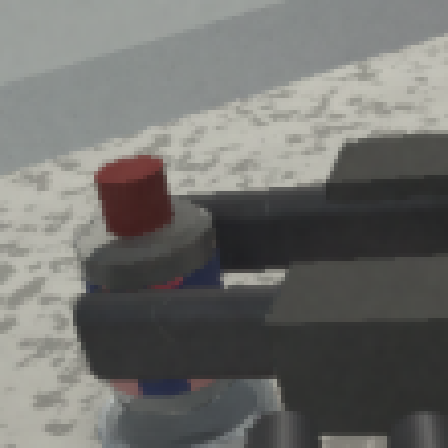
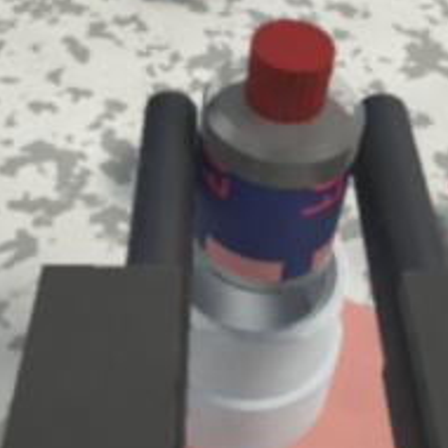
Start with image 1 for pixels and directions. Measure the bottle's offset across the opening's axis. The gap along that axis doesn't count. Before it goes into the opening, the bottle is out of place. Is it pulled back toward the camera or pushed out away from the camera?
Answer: Pushed out
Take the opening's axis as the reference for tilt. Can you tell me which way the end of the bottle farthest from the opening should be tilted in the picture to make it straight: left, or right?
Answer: Left
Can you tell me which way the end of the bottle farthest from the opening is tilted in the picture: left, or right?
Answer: Right
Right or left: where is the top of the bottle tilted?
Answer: right
